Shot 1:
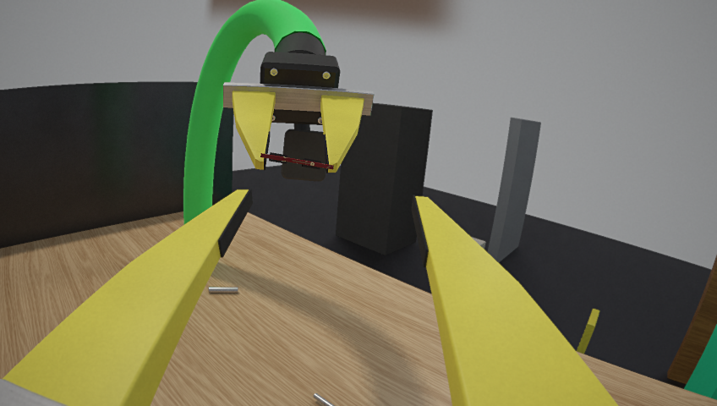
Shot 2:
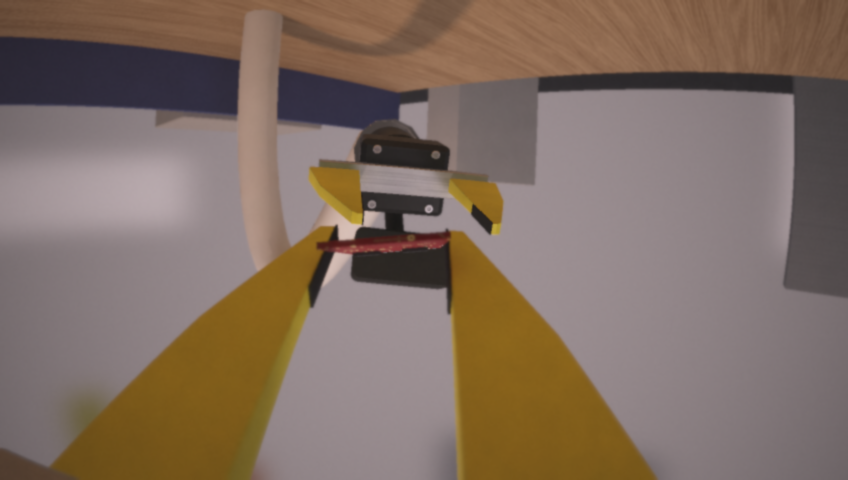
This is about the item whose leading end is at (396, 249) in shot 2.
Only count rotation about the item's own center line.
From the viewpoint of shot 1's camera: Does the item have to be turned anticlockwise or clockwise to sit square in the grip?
anticlockwise
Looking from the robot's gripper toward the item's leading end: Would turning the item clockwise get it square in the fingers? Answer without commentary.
yes
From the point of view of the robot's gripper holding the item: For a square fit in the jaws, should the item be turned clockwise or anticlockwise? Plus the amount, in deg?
clockwise, 7°
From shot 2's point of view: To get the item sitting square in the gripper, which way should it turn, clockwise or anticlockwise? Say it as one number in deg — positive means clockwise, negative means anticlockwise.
7
